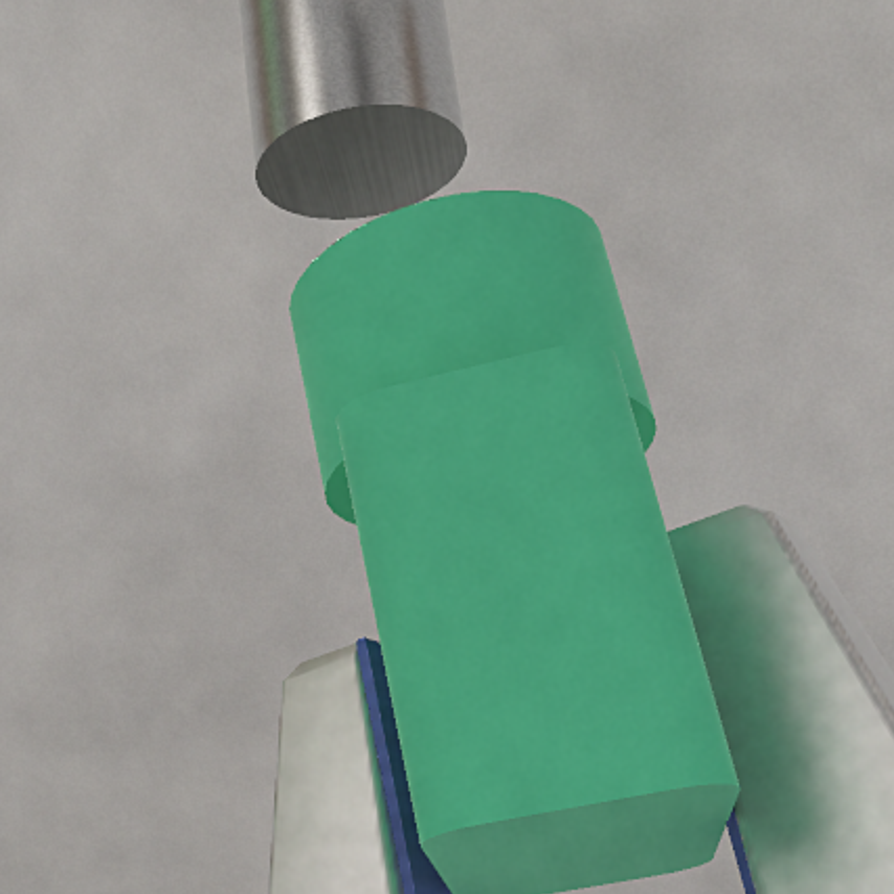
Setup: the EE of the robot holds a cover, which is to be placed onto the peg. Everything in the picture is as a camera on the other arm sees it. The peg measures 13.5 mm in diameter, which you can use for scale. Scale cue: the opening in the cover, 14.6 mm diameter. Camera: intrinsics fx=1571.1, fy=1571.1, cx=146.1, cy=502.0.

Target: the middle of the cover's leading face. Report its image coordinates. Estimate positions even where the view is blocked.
(443, 279)

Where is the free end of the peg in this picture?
(360, 165)

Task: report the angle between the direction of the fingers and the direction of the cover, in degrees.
0

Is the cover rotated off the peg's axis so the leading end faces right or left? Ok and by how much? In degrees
5 deg left

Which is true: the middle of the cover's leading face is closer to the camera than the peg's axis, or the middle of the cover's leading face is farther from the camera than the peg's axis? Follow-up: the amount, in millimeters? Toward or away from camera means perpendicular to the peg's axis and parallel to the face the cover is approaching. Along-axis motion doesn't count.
1.9 mm closer

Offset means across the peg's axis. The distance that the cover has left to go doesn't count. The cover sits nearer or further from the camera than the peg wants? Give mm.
Nearer, 1.9 mm.

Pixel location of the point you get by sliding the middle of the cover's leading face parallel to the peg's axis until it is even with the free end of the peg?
(423, 138)

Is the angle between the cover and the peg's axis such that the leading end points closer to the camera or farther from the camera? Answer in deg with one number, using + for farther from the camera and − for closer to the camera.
3

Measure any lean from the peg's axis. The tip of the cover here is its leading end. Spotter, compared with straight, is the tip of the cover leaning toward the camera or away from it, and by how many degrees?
Away from the camera, 3°

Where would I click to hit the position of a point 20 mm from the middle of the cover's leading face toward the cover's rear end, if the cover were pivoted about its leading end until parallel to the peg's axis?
(488, 597)

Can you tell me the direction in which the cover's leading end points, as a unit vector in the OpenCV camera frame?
[-0.13, -0.91, 0.40]
